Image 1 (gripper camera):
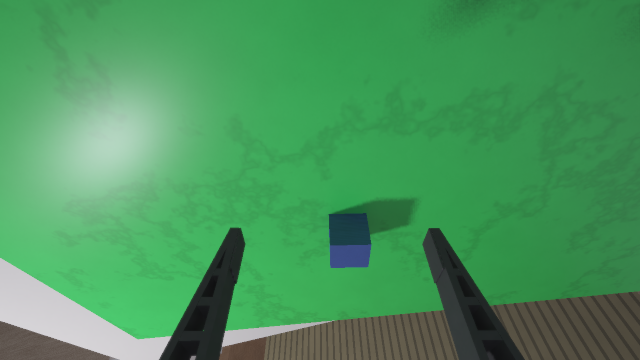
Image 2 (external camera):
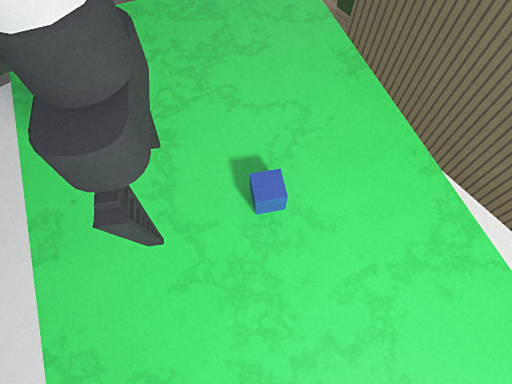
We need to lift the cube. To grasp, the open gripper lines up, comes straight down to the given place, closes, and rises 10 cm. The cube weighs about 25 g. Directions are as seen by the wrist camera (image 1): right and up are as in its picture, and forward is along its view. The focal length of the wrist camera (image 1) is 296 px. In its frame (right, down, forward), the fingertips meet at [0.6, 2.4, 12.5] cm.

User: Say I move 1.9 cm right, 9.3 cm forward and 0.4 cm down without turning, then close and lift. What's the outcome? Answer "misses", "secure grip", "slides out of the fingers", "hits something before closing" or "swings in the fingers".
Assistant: misses
